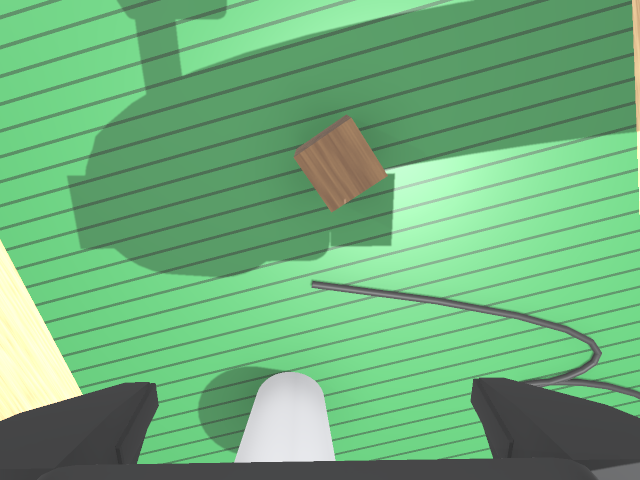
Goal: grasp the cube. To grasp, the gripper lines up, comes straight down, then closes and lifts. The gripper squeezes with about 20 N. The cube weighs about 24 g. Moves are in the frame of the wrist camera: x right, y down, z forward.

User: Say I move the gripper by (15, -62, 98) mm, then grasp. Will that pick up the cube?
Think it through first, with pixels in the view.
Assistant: Open fingertips: (260, 202) and (434, 201)
Their height above the table: 37 mm
Way in: clear.
Between the pads: nothing. They close 3 mm short of it.
Answer: No

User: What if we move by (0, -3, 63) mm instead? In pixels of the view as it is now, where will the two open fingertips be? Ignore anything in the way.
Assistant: (212, 334) and (420, 331)

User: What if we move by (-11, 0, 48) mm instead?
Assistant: (174, 351) and (399, 348)

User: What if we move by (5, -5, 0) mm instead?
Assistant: (174, 377) and (488, 373)

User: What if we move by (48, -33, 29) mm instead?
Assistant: (329, 267) and (581, 265)

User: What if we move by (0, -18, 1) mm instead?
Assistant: (159, 329) and (469, 325)

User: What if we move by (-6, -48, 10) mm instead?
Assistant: (151, 223) and (441, 220)
